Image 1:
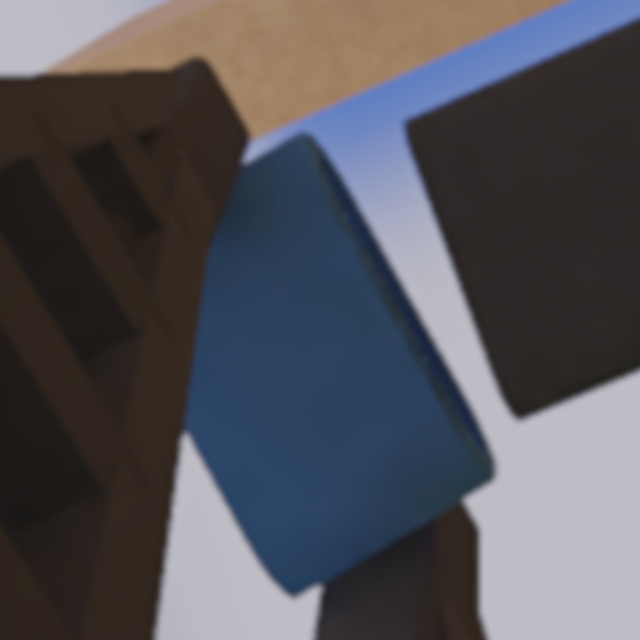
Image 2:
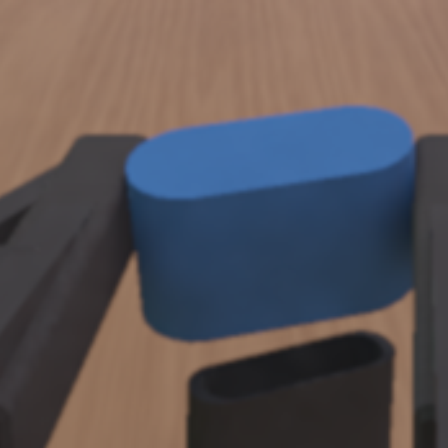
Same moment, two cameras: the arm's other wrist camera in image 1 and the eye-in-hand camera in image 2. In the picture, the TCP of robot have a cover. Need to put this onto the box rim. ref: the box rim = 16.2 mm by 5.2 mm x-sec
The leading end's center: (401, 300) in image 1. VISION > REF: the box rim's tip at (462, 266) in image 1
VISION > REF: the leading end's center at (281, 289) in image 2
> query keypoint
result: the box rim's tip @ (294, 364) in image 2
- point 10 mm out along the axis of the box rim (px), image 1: (286, 341)
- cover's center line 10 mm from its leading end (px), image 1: (236, 396)
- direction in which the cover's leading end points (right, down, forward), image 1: [0.87, -0.50, 0.04]
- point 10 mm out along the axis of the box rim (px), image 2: (299, 237)
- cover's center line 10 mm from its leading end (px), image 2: (273, 173)
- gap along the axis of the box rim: 4.4 mm
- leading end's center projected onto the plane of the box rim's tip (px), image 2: (279, 343)
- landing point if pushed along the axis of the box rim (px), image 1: (476, 268)
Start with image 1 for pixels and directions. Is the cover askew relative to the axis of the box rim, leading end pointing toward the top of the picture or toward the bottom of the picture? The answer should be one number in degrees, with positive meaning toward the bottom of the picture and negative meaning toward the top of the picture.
-7.1
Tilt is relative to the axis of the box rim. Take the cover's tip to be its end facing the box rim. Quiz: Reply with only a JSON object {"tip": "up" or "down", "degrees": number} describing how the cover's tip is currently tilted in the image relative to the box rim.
{"tip": "up", "degrees": 7.1}
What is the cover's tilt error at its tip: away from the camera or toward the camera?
The tip is off by 7.2° away from the camera.
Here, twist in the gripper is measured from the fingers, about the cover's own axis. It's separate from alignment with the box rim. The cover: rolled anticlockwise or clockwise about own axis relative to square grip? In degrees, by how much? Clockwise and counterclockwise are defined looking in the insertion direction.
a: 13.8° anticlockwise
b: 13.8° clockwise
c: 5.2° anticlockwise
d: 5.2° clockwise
a
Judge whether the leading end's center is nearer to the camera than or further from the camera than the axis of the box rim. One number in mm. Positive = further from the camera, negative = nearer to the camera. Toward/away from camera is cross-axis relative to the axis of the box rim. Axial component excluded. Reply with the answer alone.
3.2
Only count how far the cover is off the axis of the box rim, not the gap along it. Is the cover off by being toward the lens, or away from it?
Away from the lens, 3.2 mm.
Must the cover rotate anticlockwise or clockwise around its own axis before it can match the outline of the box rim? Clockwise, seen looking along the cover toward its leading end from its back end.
anticlockwise
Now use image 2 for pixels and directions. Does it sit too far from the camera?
Yes.
